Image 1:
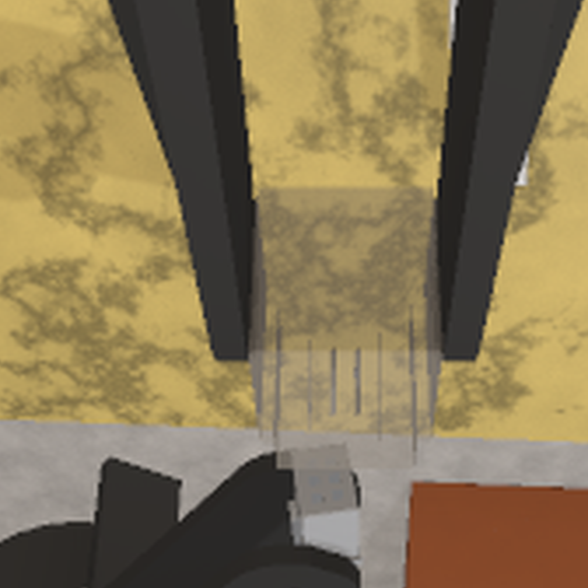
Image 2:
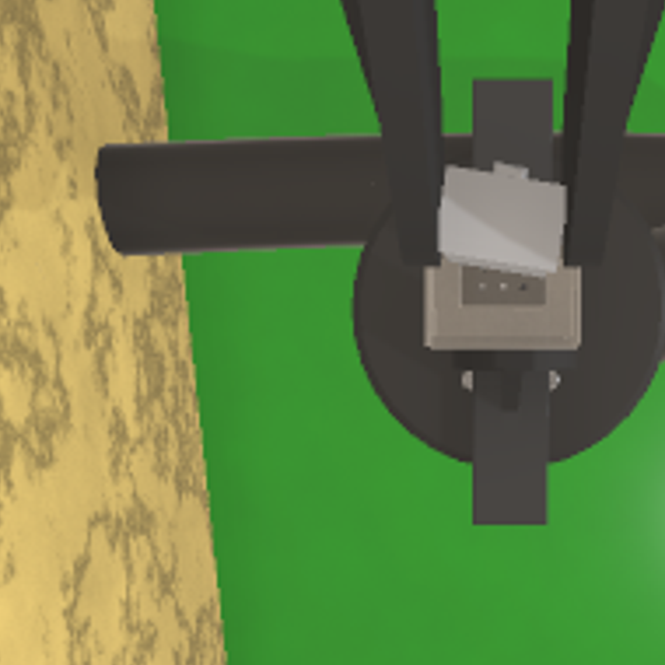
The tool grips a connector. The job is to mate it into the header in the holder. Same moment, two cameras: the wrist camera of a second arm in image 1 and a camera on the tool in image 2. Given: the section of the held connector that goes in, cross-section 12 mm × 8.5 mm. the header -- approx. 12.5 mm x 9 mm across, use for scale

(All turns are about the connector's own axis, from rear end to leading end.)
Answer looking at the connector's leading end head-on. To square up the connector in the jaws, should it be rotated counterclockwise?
no
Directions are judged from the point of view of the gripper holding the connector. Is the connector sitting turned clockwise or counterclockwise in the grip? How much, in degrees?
9° clockwise
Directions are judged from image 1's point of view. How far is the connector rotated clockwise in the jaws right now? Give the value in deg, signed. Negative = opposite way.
-9
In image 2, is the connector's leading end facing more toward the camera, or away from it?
away
